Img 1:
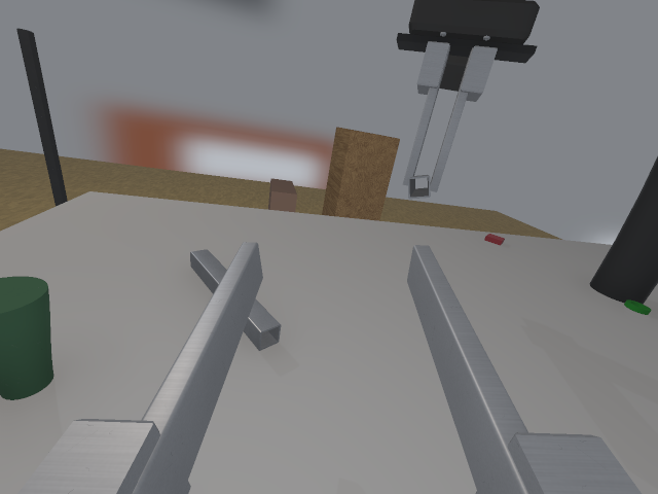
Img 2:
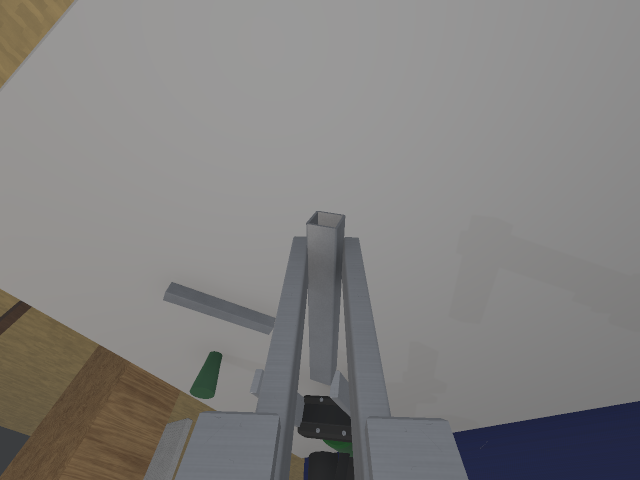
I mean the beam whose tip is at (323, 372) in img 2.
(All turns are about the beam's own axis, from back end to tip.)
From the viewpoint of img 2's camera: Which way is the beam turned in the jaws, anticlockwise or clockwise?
Clockwise
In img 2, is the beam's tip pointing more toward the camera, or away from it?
Away
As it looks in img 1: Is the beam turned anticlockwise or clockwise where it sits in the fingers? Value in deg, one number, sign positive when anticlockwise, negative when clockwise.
18
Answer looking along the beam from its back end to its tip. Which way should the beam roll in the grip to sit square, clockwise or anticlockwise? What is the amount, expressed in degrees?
18° anticlockwise
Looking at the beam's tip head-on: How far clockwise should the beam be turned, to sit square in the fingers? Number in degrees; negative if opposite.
18
